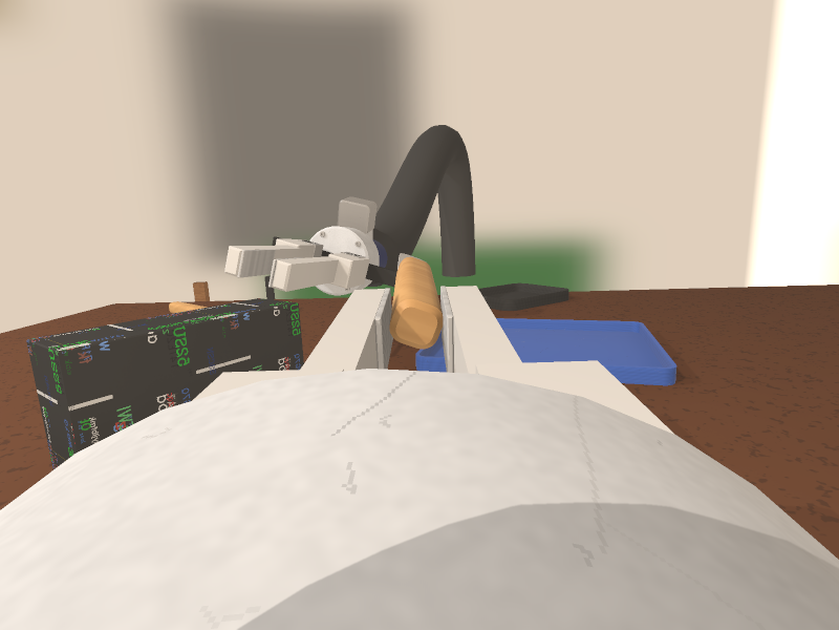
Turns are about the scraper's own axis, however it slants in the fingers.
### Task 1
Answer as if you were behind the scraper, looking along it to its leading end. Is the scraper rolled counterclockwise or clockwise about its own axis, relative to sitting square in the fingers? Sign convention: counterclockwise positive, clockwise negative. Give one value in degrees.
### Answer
-22

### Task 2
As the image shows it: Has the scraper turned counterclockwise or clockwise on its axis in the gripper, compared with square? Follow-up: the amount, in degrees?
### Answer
clockwise, 22 degrees

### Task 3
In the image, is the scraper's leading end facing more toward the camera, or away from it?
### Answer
away

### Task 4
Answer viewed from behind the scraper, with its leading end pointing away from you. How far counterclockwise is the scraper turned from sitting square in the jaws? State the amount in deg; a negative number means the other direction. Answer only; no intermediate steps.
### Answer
-22

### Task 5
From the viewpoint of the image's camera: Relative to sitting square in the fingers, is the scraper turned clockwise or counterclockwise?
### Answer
clockwise
